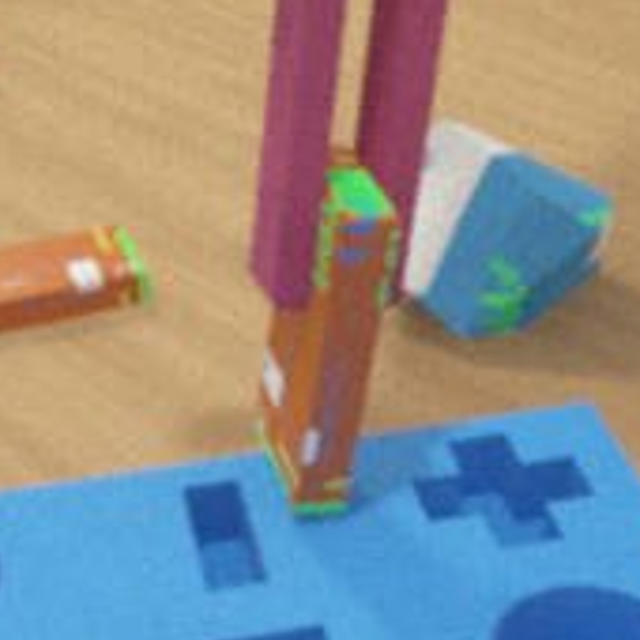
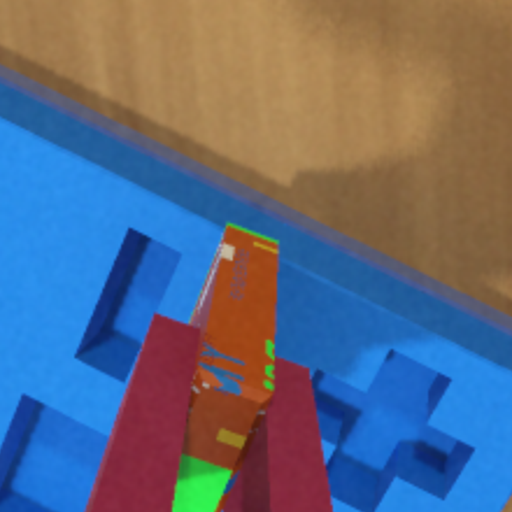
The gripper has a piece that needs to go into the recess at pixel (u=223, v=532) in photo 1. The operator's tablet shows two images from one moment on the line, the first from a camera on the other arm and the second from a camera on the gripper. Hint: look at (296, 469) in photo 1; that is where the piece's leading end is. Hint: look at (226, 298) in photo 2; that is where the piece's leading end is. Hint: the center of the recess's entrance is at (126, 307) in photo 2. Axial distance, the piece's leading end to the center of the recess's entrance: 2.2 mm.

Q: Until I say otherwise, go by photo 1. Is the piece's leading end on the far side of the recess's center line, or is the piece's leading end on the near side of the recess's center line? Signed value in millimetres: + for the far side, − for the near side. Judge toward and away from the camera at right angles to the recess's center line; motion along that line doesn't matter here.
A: 13
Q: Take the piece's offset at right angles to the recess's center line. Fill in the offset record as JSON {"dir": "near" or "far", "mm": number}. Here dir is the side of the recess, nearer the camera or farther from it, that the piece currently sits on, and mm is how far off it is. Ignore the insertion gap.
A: {"dir": "far", "mm": 13}
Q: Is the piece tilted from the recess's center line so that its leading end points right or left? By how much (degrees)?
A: left, 9 degrees
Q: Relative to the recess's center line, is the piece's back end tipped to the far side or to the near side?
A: far side
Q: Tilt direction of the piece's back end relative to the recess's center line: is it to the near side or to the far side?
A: far side
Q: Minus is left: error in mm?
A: 13 mm
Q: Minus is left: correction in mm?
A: -13 mm
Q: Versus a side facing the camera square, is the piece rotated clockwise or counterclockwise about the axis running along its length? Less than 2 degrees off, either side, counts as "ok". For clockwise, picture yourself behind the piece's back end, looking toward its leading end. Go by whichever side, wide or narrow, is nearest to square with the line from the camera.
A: counterclockwise
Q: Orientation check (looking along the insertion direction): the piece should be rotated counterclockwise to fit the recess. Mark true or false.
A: False
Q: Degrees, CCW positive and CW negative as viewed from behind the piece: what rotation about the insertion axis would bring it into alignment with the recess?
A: -3°
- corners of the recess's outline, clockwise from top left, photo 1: (181, 487), (238, 478), (269, 581), (207, 592)
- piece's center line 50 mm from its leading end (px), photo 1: (342, 208)
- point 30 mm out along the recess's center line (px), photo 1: (213, 385)
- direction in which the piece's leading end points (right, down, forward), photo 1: [-0.13, 0.81, 0.57]
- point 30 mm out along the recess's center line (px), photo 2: (62, 373)
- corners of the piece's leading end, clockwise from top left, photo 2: (231, 227), (271, 242), (221, 364), (183, 351)
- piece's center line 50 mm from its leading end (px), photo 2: (200, 455)
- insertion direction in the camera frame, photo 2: [0.19, -0.29, 0.94]
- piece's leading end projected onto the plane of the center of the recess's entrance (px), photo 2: (229, 293)
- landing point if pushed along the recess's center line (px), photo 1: (297, 479)
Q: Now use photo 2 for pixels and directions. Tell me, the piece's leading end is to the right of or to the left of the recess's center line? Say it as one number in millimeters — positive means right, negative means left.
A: 18
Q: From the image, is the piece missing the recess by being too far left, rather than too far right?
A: No
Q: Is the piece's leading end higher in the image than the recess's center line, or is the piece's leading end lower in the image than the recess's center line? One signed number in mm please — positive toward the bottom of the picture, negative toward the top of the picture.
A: -4
